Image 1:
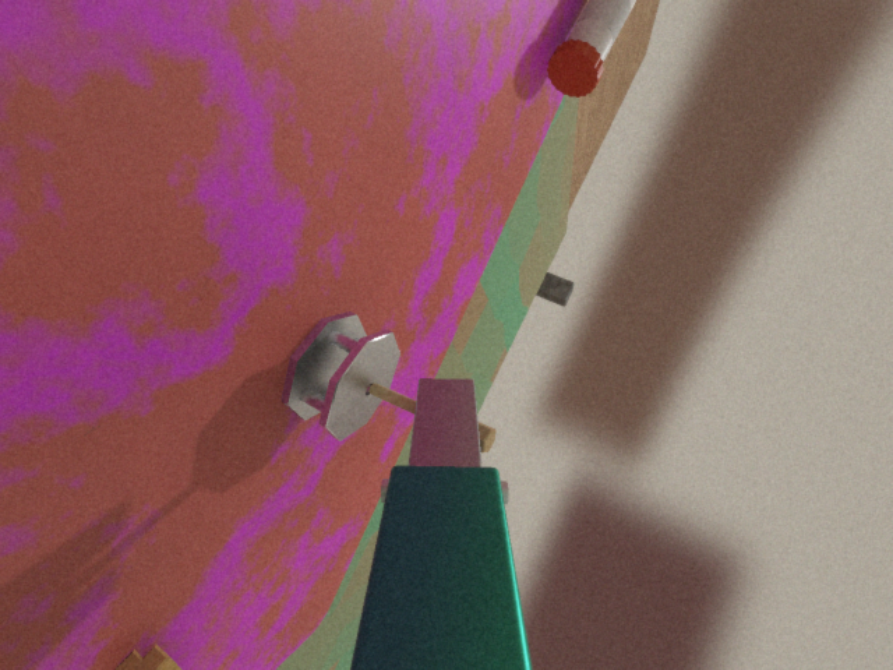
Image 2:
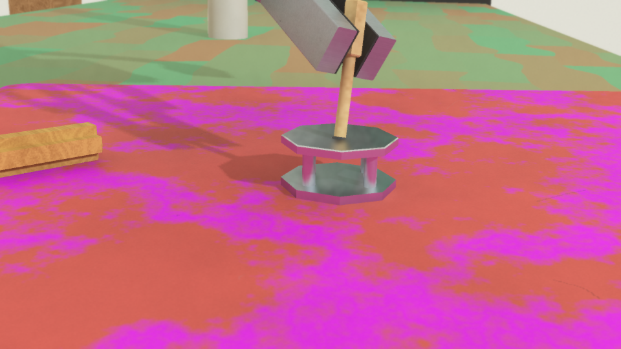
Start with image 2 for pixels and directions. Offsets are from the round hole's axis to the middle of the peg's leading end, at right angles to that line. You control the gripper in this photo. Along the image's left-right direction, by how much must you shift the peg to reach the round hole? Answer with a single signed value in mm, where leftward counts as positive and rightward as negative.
+1 mm

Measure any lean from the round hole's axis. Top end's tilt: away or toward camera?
away

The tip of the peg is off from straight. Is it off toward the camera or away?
toward

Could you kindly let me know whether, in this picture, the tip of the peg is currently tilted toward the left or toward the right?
The tip is tilted toward the left.

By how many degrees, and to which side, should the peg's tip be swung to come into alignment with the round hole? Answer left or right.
5 degrees, right
